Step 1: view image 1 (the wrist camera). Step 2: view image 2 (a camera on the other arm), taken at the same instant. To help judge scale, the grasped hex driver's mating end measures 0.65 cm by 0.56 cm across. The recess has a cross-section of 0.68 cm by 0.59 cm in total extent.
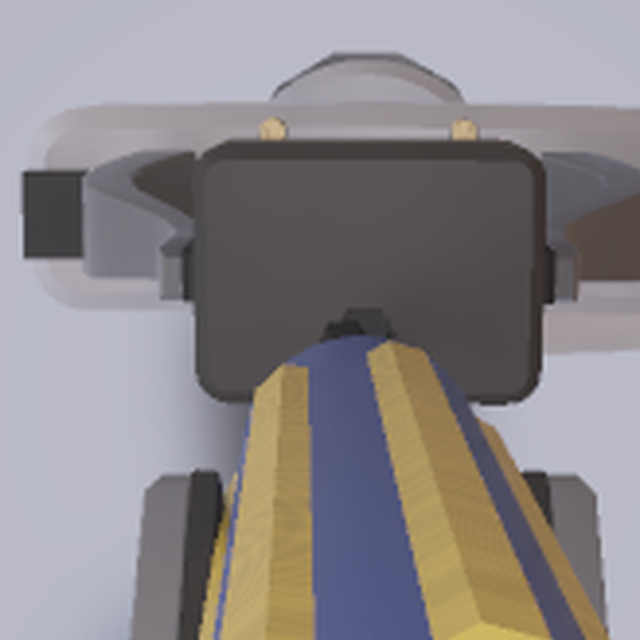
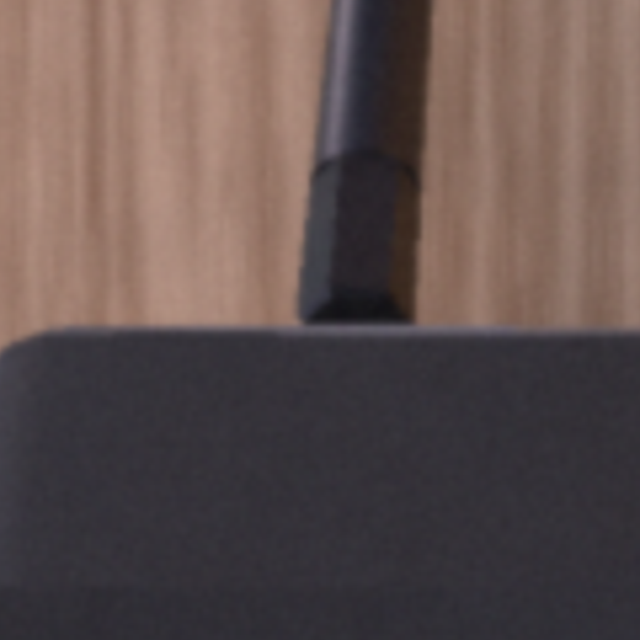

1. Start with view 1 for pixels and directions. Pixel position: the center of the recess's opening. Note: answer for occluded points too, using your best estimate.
(364, 335)
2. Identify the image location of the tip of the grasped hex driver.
(344, 344)
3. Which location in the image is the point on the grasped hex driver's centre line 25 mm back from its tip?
(351, 392)
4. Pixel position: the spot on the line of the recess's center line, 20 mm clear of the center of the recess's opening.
(364, 371)
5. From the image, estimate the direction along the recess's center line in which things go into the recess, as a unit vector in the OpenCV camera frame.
[0.01, -0.23, 0.97]
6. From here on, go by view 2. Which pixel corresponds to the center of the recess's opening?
(397, 409)
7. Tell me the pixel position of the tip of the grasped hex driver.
(354, 326)
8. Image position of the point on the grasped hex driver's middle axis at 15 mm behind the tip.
(371, 128)
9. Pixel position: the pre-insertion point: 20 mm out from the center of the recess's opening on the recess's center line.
(399, 132)
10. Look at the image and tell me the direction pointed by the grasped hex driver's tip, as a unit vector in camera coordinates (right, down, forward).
[-0.04, 0.81, -0.58]
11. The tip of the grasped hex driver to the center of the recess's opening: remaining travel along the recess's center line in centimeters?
0.5 cm
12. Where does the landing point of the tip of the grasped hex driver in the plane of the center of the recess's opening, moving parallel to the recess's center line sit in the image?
(352, 409)
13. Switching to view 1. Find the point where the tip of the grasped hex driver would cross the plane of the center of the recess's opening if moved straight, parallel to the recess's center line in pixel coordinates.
(344, 335)
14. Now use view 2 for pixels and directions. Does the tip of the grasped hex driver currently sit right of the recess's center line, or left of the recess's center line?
left
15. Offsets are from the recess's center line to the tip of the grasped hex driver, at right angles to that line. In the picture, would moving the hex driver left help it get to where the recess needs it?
No
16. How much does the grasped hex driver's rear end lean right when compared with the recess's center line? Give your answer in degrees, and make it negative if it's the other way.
3
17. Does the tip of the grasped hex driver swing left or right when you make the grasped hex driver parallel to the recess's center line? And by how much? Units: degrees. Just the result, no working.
3° right
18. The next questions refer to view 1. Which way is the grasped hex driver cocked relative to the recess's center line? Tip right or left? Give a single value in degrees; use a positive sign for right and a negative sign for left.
-3
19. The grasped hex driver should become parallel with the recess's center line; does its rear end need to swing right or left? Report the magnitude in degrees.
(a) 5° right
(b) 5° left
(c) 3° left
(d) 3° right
c
